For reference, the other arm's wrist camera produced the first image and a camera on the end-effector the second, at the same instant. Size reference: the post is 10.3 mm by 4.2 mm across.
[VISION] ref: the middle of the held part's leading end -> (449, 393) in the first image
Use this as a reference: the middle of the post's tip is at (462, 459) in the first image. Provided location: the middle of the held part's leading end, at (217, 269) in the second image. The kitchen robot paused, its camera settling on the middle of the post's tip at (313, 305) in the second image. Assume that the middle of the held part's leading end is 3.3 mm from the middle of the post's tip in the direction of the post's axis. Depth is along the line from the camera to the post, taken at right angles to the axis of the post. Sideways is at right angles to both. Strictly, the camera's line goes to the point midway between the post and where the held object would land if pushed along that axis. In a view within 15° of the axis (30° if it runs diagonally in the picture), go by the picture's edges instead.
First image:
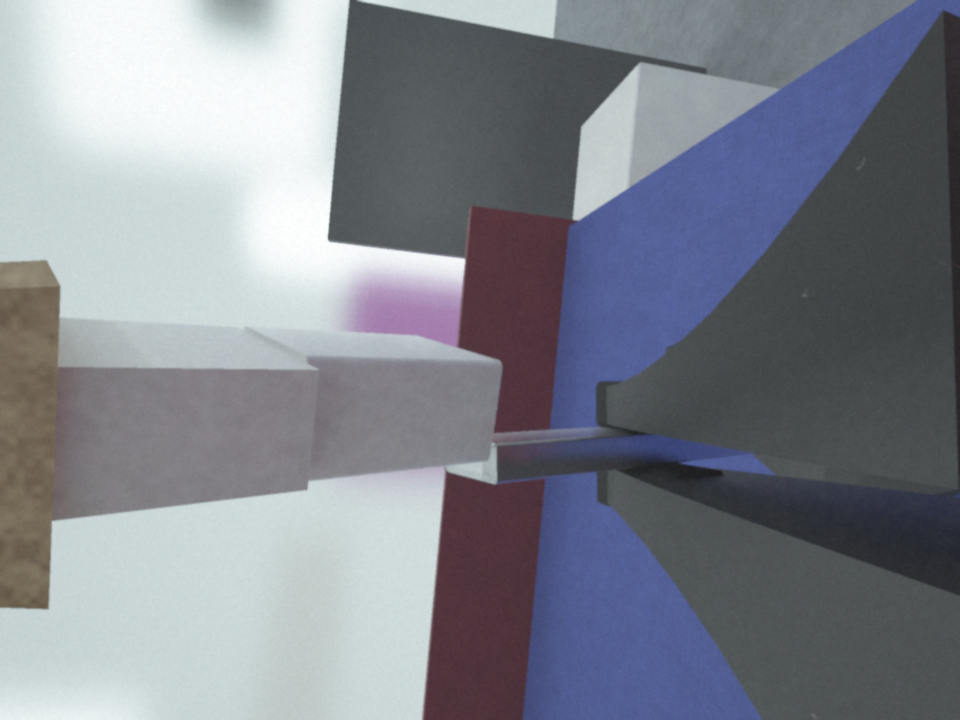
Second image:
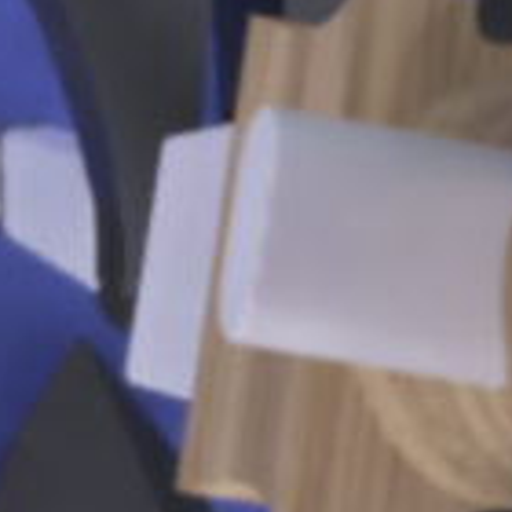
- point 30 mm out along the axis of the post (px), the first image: (147, 486)
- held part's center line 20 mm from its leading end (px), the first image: (249, 396)
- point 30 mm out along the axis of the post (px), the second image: (484, 379)
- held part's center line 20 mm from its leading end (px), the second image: (307, 274)
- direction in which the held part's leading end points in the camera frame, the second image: [-0.17, 0.13, 0.98]
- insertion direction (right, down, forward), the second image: [-0.17, 0.03, 0.99]
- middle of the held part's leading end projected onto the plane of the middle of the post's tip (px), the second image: (204, 263)
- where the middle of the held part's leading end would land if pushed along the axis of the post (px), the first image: (477, 392)
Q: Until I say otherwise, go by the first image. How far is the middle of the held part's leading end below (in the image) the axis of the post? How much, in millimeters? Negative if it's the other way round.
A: -7.0
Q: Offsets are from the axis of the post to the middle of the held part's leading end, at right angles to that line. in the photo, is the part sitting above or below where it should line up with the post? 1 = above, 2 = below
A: 1
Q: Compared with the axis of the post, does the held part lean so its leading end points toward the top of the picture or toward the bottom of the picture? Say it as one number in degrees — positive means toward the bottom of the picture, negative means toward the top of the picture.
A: -1
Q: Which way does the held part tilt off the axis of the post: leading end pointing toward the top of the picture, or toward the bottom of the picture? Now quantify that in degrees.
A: up, 1 degree
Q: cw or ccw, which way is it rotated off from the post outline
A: cw
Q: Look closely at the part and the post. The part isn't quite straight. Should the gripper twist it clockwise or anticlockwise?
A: anticlockwise
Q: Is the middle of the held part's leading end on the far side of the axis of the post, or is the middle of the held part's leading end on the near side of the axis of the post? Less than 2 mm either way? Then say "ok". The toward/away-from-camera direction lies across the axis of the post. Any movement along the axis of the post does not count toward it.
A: near side
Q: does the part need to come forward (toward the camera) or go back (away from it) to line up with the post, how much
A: back, 3.7 mm
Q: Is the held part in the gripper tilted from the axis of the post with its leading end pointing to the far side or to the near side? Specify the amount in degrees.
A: far side, 6 degrees
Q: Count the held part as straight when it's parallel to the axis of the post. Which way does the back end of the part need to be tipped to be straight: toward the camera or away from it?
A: The back end needs to be tipped away from the camera.
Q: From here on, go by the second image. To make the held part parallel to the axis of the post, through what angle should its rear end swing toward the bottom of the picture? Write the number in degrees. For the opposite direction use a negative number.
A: 5
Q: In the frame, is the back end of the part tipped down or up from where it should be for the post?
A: up
